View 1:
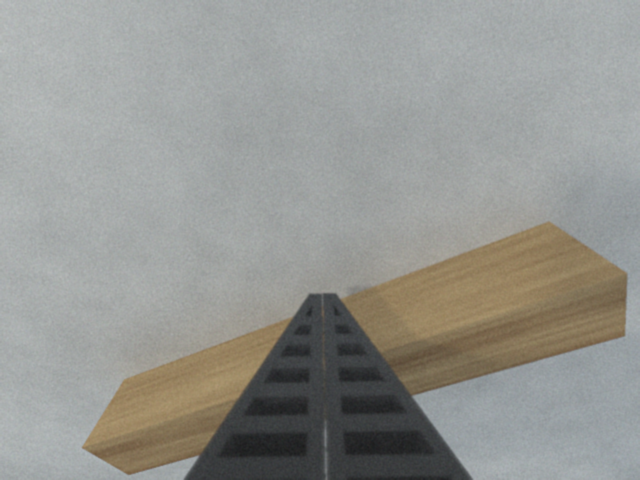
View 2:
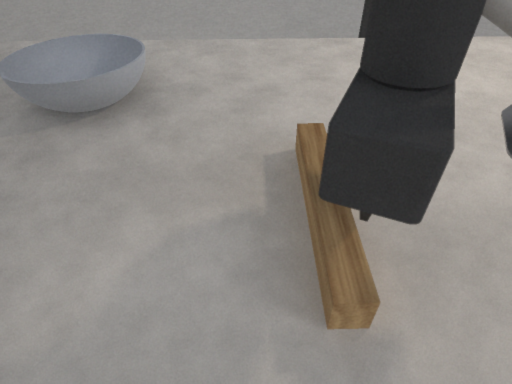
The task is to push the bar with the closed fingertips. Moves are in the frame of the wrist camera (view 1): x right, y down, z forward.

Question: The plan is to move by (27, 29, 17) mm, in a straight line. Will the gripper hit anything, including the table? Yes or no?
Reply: Yes

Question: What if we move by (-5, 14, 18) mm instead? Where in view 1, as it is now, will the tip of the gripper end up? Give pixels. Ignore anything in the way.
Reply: (309, 327)

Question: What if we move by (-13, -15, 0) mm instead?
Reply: (282, 255)

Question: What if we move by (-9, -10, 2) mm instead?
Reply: (295, 269)
